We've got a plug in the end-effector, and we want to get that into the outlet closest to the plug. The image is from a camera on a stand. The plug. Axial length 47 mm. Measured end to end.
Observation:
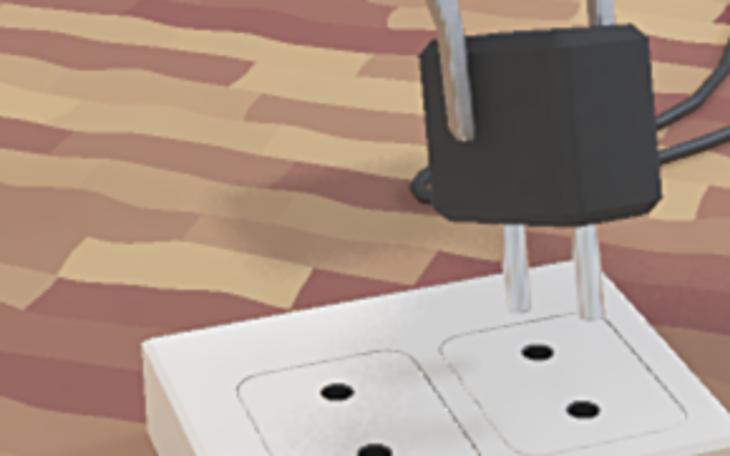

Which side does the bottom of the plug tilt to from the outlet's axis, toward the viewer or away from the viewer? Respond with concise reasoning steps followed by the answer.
If it were straight, the plug would be seen about 59° from end-on
It's seen about 81° from end-on
Its back end leans 81 - 59 = 22° away from the viewer, so its bottom points toward the viewer
Answer: Toward
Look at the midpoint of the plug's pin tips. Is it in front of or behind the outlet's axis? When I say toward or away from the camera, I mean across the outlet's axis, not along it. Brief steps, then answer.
Bottom at (555, 315), outlet at (559, 380)
Gap along the axis ≈ 11.1 mm
Pushed straight in, it lands at (553, 372)
Its miss has a component of 7.6 px away from the viewer
Scale that way ≈ 3.21 px/mm
Offset = 7.6 / 3.21 = 2.4 mm
Answer: Behind
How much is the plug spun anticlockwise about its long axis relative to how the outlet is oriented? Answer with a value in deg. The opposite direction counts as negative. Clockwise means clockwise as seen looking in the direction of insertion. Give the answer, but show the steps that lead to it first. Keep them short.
Across its bottom, its midline runs from (545, 317) to (564, 313)
Matched to the outlet, that would run from (543, 317) to (566, 314)
So it's rolled about 17° anticlockwise
Answer: 17
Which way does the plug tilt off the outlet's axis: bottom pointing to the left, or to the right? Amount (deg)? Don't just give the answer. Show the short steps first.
Bottom at (555, 315)
30 mm back along its center line: (538, 136)
If it were straight, that would be at (560, 154)
The difference has a component of 22.4 px to the left
At about 6.16 px/mm, that's 22.4 / 6.16 = 3.6 mm
Its back end leans asin(3.6 / 30) = 7° that way, so its bottom points to the right
Answer: Right, 7°
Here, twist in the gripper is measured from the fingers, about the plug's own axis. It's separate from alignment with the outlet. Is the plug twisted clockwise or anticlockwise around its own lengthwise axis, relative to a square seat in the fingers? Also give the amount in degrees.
Anticlockwise, 17°
